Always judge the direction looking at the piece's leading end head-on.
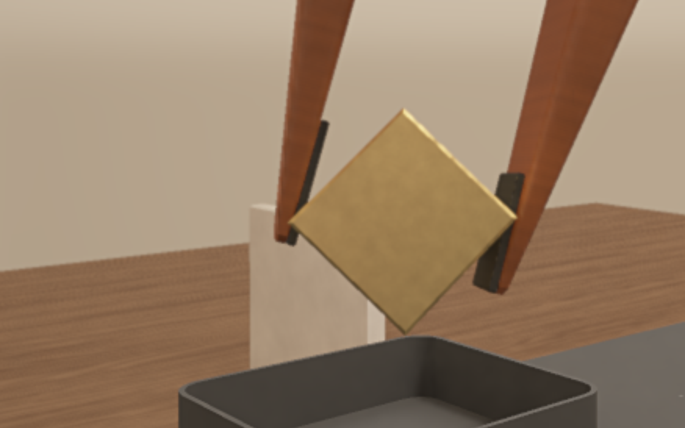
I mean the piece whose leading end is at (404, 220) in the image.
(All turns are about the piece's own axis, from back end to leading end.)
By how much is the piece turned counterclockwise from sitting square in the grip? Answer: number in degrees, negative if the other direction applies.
-30.1
